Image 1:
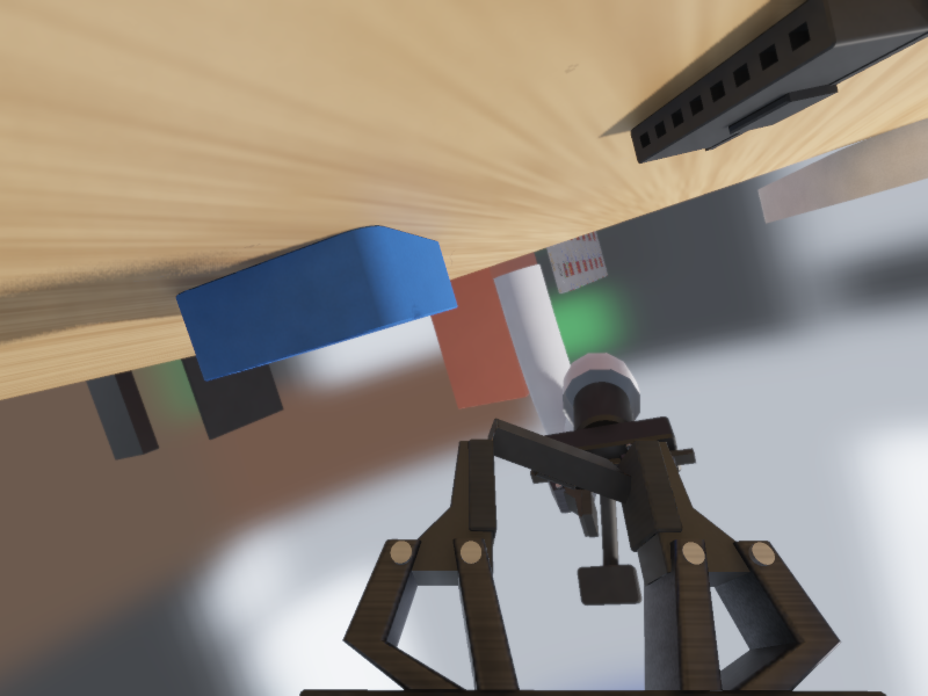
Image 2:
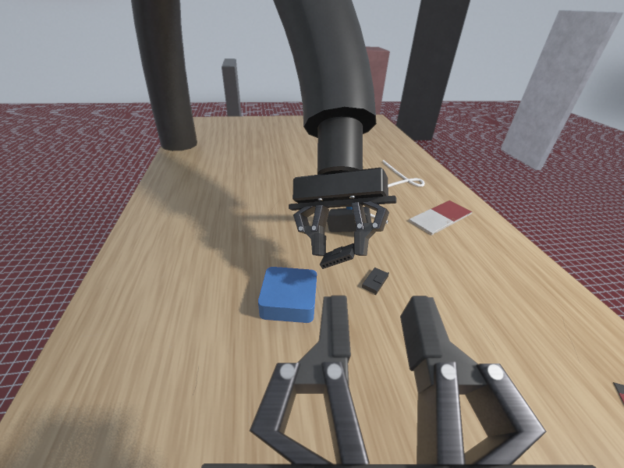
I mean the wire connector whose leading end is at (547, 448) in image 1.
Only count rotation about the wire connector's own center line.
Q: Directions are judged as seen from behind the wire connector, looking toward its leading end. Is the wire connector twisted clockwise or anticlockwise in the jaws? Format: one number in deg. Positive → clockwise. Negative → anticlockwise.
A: 20
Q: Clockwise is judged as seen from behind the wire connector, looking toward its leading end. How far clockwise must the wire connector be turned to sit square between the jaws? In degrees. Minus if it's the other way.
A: -20
